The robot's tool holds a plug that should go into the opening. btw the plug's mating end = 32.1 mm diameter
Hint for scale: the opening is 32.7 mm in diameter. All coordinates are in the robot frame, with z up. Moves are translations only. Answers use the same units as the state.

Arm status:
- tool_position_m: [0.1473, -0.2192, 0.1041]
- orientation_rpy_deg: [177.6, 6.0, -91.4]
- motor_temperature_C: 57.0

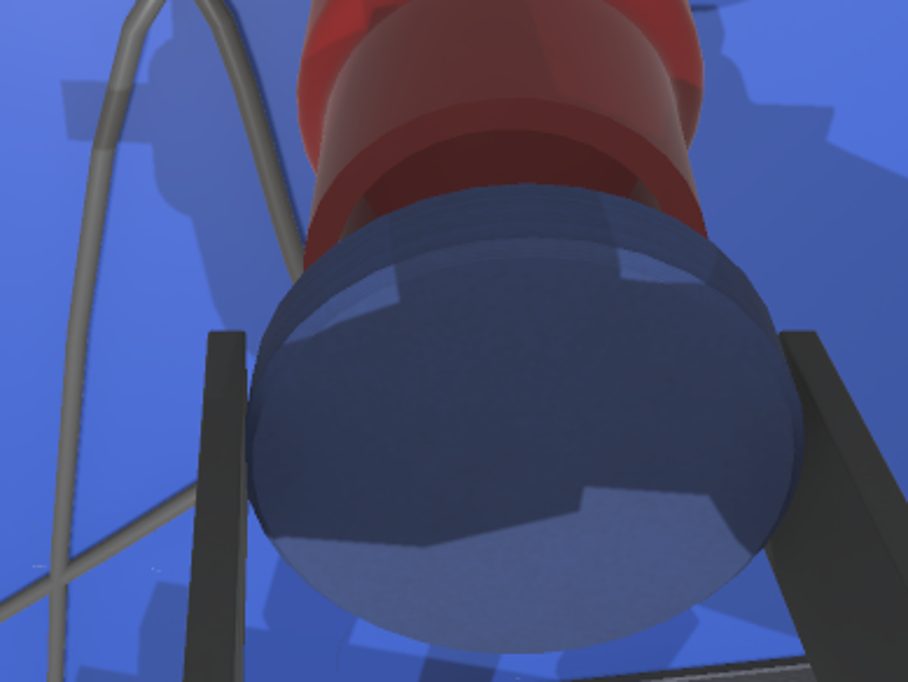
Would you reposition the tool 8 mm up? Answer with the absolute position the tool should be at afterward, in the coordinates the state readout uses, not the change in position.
[0.1473, -0.2192, 0.1121]

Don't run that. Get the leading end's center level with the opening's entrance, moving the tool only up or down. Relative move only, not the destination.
[0.0000, 0.0000, -0.0035]
